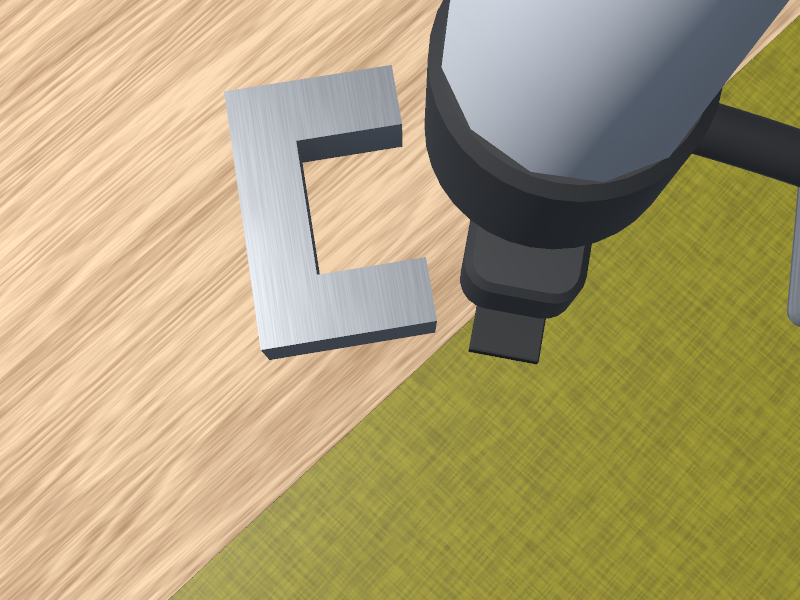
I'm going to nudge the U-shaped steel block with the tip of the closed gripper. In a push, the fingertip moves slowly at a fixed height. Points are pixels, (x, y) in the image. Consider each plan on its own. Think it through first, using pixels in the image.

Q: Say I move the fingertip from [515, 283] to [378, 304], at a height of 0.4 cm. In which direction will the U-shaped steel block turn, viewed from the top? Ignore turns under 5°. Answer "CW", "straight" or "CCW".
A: Center of mass: [315, 215]
Looking along the push, its line passes 4.5 cm left of the center of mass.
Pushing on the left turns it clockwise.
Answer: CW

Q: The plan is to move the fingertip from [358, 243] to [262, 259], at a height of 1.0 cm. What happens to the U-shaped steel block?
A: Center of mass: [315, 215]
Looking along the push, its line passes 1.6 cm left of the center of mass.
Pushing on the left turns it clockwise.
Answer: It slides, and turns clockwise by about 20° (seen from above).

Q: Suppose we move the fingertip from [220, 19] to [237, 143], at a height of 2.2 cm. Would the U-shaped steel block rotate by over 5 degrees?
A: Center of mass: [315, 215]
Looking along the push, its line passes 3.1 cm right of the center of mass.
Pushing on the right turns it counterclockwise.
Answer: Yes
